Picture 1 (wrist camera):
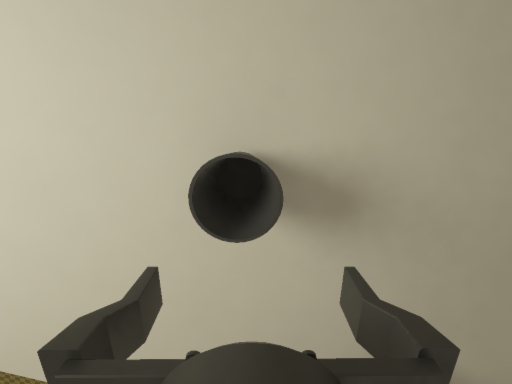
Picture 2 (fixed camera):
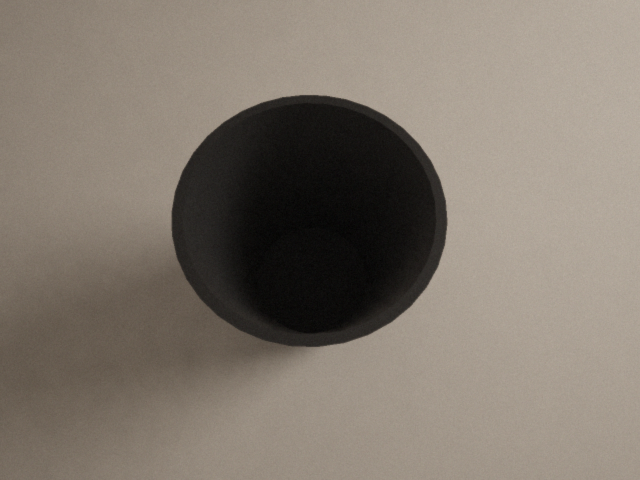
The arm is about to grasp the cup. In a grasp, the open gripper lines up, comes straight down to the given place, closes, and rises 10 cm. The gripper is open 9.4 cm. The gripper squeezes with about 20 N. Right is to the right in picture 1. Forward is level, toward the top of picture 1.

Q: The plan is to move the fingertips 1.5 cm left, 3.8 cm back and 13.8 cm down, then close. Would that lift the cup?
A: No.

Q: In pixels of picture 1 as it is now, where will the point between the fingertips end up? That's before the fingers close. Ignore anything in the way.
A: (238, 230)

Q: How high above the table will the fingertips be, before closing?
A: 5.6 cm

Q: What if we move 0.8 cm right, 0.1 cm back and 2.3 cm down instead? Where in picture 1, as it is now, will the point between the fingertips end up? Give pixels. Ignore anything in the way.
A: (265, 261)

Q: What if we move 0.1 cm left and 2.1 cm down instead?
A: (250, 262)

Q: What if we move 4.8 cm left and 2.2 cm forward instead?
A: (152, 248)

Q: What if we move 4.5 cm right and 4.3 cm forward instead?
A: (346, 209)

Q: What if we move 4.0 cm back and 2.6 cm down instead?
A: (252, 310)

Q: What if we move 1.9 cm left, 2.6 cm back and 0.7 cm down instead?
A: (219, 315)

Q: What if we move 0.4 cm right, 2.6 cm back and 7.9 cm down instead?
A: (257, 249)

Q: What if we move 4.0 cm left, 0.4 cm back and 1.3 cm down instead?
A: (180, 277)
